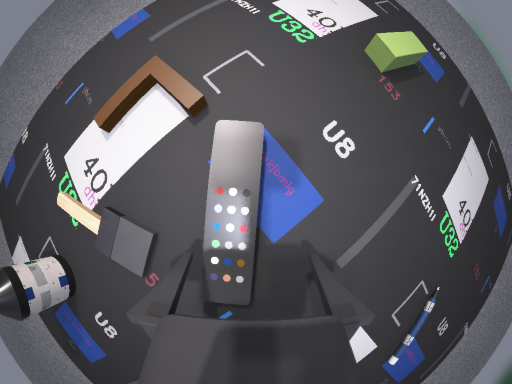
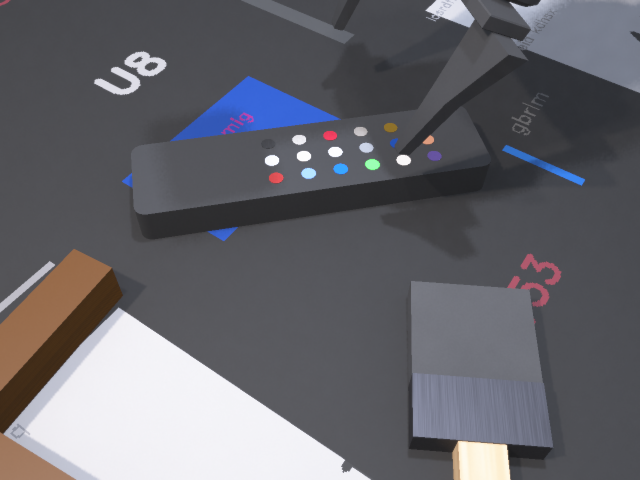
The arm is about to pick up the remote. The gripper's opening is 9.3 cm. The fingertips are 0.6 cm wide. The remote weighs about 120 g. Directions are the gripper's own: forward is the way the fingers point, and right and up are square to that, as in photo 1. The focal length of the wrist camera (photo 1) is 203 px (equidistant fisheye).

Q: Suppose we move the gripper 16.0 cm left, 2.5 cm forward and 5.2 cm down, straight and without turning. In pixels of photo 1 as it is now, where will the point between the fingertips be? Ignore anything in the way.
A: [116, 266]

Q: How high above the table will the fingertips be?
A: -0.2 cm

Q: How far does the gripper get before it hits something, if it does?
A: About 8.9 cm

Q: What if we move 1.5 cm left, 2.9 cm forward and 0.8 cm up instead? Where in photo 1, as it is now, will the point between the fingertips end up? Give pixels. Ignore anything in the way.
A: [234, 229]

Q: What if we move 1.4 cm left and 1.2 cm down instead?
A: [233, 267]
